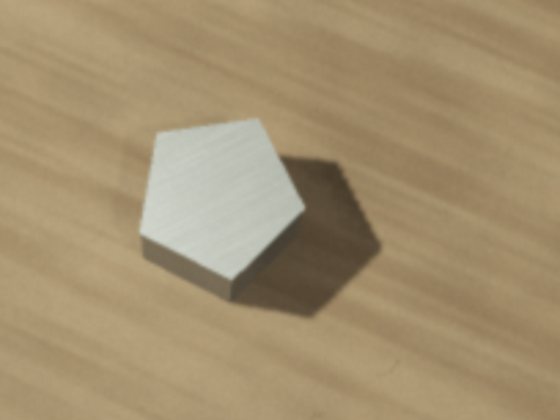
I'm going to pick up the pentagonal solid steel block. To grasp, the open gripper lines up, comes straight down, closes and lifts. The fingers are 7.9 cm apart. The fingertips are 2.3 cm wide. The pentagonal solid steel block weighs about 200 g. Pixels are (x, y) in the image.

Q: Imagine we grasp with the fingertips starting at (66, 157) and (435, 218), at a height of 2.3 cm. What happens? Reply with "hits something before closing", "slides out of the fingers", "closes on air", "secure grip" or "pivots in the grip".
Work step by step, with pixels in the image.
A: Way in: clear.
The fingers overlap it by 1.0 cm from their tips.
Width at the pads: 3.2 cm
Once gripped, the pads press on it head-on.
Weight: about 200 g
Center of mass: (217, 209), 0.5 cm horizontally from the middle of where it's gripped
The pads can hold that.
Answer: secure grip
